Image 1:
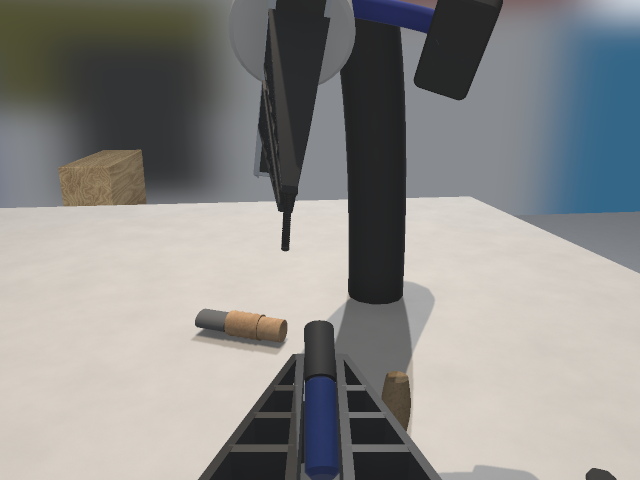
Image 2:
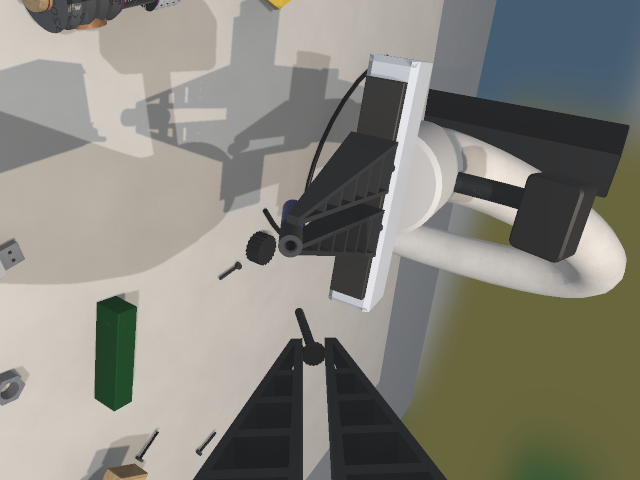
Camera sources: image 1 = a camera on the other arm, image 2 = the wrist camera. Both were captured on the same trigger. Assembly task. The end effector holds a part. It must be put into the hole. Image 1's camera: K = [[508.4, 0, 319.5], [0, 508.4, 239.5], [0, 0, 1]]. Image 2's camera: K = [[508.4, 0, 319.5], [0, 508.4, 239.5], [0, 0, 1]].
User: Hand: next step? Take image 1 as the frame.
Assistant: Swing the part's tail end 10° further from the camera, pivoting on its tip. Shift the part 11.3 mm to the right and 4.8 mm further from the camera. Then slide it straight in.
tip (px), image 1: [285, 249]
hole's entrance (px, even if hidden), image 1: [319, 328]
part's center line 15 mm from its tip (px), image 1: [287, 213]
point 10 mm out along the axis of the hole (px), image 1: [318, 302]
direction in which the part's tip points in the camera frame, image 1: [-0.01, 0.86, -0.51]
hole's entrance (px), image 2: [290, 246]
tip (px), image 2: [298, 311]
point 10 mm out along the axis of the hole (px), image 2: [289, 257]
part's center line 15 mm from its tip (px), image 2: [307, 335]
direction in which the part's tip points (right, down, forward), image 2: [-0.21, -0.37, 0.90]
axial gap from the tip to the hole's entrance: 28.6 mm
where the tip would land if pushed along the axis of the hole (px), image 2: [299, 273]
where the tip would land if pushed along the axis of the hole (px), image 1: [283, 320]
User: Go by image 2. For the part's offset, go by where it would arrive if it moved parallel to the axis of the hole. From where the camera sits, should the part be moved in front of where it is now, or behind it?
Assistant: in front
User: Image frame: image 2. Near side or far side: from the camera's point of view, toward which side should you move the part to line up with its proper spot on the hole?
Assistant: Near side
